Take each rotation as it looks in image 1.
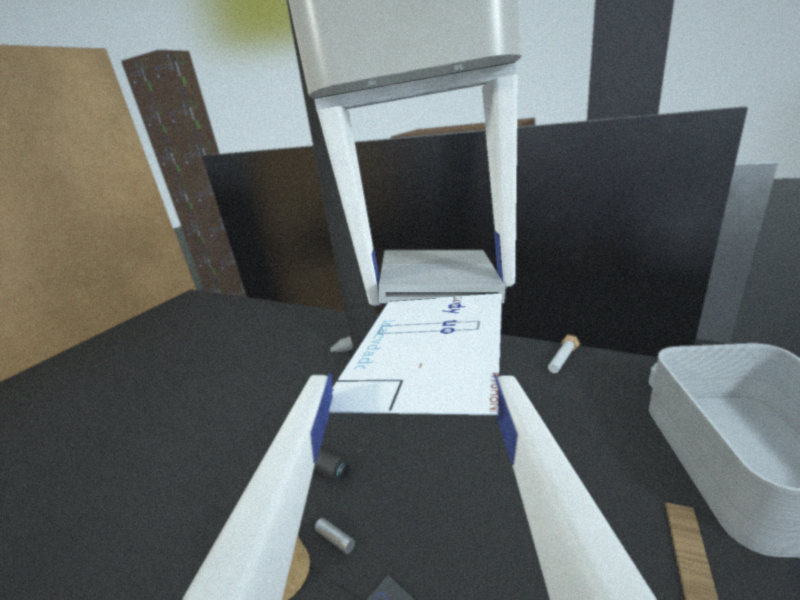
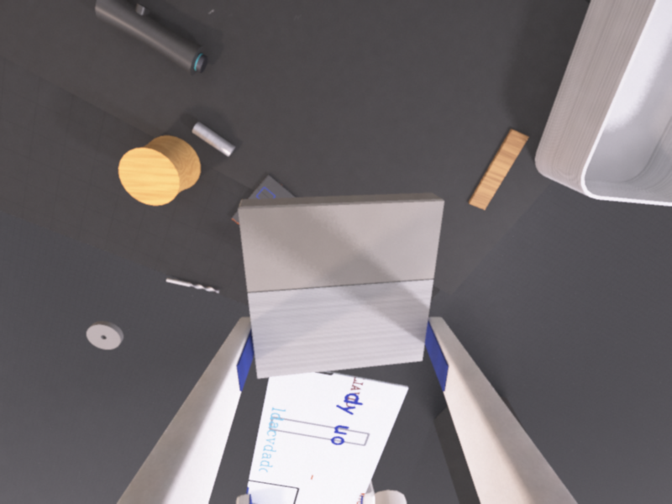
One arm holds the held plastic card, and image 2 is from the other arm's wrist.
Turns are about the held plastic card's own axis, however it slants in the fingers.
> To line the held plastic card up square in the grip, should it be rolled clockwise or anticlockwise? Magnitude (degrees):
10 degrees clockwise
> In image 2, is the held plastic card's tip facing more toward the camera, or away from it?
Toward
